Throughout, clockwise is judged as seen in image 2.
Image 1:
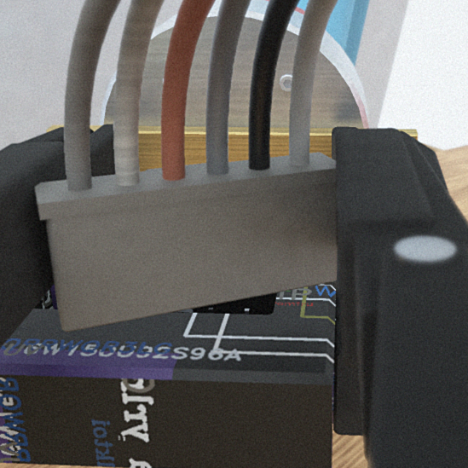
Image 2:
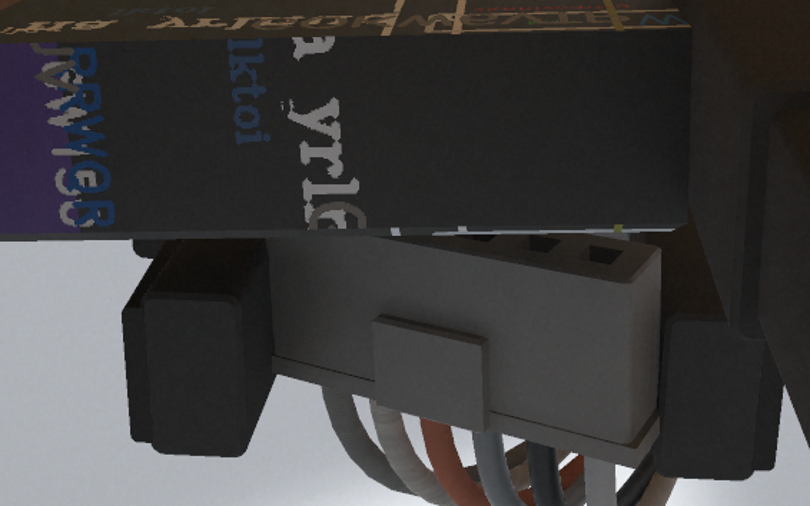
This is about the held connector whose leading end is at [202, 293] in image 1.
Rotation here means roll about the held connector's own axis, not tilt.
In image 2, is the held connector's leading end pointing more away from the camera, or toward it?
toward
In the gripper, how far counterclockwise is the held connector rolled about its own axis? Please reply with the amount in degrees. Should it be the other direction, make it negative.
-25
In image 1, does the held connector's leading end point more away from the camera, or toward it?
away
